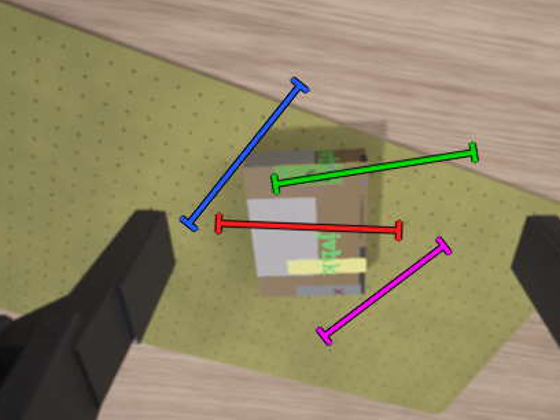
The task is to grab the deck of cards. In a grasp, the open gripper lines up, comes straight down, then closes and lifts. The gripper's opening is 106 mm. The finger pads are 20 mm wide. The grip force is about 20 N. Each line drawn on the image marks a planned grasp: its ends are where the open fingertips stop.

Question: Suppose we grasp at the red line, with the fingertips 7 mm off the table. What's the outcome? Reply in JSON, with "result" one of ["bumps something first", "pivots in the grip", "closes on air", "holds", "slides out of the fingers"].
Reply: {"result": "holds"}
